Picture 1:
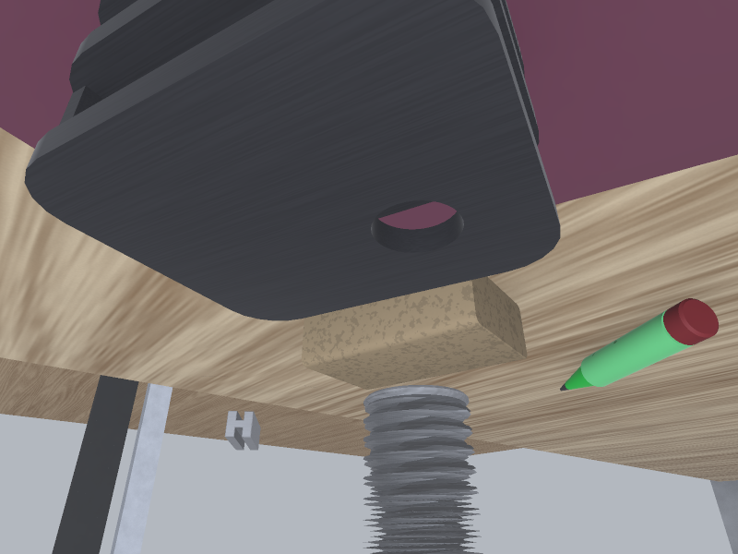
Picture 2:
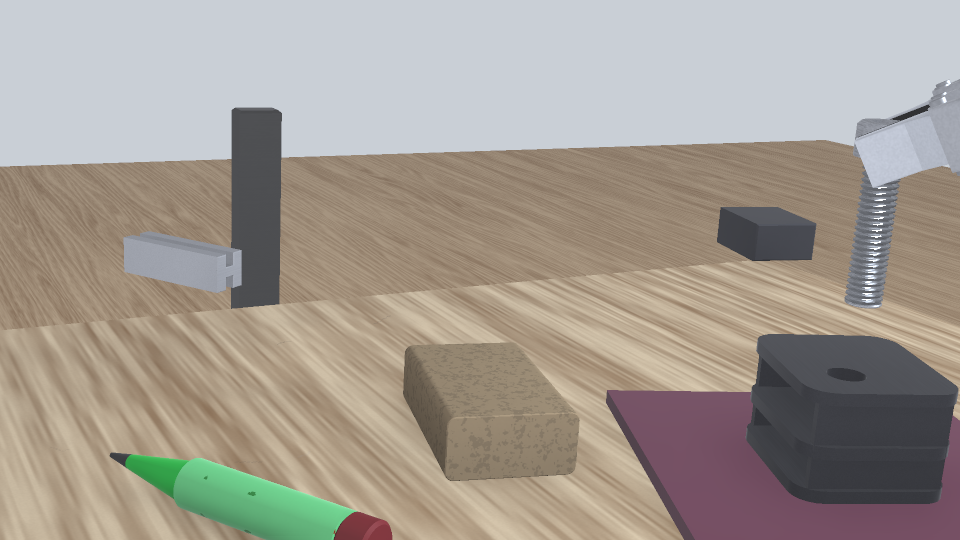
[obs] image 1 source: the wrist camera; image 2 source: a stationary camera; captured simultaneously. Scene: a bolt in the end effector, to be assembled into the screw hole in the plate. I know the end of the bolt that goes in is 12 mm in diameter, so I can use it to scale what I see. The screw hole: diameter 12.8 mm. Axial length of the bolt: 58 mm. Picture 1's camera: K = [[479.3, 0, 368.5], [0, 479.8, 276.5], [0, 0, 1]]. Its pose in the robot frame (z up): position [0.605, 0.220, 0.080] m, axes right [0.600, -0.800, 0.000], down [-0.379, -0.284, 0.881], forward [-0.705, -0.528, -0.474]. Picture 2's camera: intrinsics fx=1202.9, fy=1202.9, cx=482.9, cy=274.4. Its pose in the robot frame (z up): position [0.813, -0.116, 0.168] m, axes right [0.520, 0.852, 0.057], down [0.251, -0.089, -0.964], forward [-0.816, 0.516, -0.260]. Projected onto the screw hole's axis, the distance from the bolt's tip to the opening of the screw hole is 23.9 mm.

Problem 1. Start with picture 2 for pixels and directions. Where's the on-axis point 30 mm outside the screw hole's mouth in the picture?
[859, 285]

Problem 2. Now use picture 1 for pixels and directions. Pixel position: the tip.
[415, 398]

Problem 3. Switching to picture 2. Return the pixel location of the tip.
[862, 303]

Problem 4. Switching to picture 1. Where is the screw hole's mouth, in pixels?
[417, 228]

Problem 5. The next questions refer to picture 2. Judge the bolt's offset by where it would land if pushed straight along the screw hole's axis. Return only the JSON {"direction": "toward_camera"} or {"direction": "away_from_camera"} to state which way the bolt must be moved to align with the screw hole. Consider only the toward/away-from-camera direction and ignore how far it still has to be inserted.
{"direction": "toward_camera"}

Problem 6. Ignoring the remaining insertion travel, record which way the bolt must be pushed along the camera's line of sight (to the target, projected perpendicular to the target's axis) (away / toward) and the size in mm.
Toward, 1.3 mm

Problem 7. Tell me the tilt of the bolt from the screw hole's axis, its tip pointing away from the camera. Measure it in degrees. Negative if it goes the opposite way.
0

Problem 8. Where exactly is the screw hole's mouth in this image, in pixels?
[846, 374]

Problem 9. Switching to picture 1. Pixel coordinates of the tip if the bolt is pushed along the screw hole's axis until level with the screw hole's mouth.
[407, 221]

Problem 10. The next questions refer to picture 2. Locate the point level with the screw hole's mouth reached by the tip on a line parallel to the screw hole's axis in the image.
[852, 374]

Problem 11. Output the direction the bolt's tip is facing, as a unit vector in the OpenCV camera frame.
[-0.06, 0.96, 0.26]

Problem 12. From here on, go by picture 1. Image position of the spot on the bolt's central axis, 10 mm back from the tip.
[420, 496]

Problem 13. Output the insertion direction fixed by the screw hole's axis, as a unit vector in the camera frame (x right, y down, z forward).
[0.00, -0.88, 0.47]
